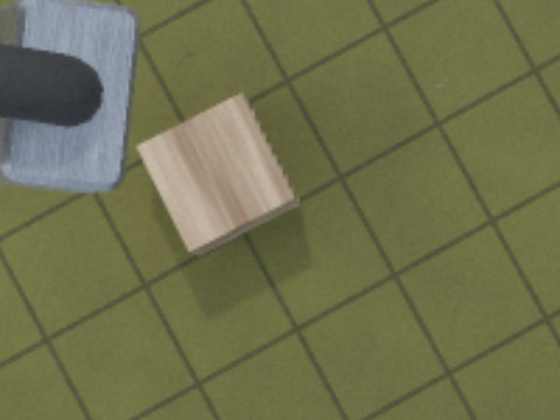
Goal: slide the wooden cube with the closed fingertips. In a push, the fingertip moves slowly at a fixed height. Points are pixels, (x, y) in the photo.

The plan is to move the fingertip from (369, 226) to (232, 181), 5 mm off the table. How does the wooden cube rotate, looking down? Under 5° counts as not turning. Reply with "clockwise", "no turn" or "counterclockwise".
no turn
